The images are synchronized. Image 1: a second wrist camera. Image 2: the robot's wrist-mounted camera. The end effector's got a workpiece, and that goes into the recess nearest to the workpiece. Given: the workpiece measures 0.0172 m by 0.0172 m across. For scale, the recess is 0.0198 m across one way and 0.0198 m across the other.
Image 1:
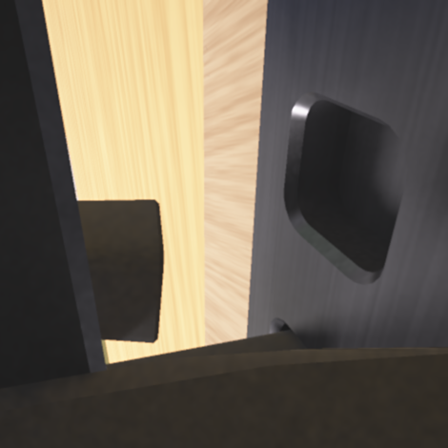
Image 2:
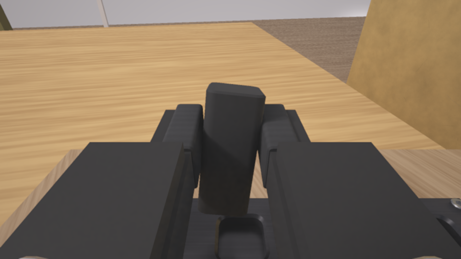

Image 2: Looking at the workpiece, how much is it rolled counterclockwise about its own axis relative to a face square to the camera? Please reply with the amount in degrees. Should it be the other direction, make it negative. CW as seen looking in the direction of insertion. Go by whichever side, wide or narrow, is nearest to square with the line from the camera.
3
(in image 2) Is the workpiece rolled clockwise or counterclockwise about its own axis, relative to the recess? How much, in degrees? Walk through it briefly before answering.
Across its leading end, its midline runs from (200, 198) to (244, 202)
Matched to the recess, that would run from (200, 198) to (244, 202)
So it's rolled about 0°
So: 0°
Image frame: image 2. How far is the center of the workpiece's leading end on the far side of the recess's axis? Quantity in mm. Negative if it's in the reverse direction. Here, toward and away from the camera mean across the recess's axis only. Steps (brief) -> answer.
Image 2: leading end at (222, 200), recess at (241, 236)
Image 1: leading end at (158, 270), recess at (332, 186)
Let g be the gap along the axis, d the offset away from image 2's camera, and s the offset to the right in image 2
s ≈ -7.5 mm
In image 2 it looks 11.4 mm out along the axis: 0.52 g + 0.85 d + 0.06 s = 11.4
In image 1 it looks 22.4 mm out along the axis: 0.87 g + 0.41 d - 0.28 s = 22.4
Solving: g = 23.6 mm, d = -0.5 mm
So: -0.5
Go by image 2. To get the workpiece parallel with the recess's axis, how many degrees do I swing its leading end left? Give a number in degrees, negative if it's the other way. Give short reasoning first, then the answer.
Leading end at (222, 200)
30 mm back along its center line: (231, 122)
If it were straight, that would be at (220, 133)
The difference has a component of 10.1 px right
At about 3.25 px/mm, that's 10.1 / 3.25 = 3.1 mm
Its back end leans asin(3.1 / 30) = 6° that way, so its leading end points left
So: -6
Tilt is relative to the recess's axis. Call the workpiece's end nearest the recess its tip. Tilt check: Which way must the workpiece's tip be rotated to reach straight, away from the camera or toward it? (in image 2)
The tip must be rotated 15° away from the camera.
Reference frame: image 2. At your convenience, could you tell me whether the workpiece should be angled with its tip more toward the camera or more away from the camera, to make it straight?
Away
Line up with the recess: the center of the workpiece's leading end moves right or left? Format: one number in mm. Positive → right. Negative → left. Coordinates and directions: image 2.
7.5
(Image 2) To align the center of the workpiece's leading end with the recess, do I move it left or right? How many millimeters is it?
right, 7.5 mm
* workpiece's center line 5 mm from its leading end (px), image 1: (123, 269)
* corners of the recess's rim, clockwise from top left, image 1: (298, 94), (405, 143), (369, 287), (285, 214)
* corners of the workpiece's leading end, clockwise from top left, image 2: (203, 186), (242, 189), (246, 217), (198, 213)
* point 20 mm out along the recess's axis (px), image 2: (243, 205)
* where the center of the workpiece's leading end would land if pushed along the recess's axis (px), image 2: (223, 237)
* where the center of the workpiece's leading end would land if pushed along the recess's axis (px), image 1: (326, 235)
